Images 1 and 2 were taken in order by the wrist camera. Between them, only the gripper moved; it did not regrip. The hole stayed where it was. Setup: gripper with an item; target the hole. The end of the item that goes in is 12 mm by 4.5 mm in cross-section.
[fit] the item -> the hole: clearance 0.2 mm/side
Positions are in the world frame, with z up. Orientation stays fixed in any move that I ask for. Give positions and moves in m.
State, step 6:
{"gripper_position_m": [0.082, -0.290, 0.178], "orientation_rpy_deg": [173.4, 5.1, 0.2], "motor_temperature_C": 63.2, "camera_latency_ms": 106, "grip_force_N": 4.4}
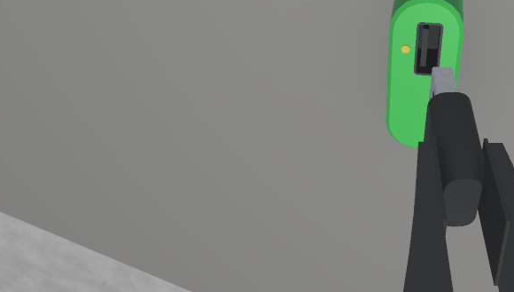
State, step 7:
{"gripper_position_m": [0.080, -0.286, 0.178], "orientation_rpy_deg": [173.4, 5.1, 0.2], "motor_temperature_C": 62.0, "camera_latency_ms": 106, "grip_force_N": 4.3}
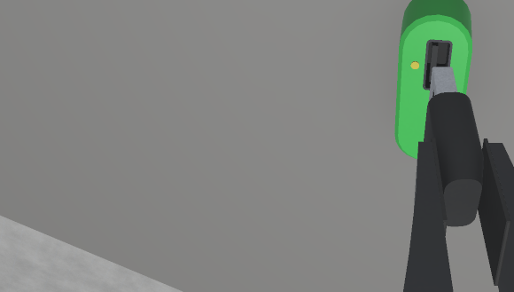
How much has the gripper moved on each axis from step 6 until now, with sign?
[-0.002, 0.004, 0.000]

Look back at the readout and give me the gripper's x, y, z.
[0.080, -0.286, 0.178]
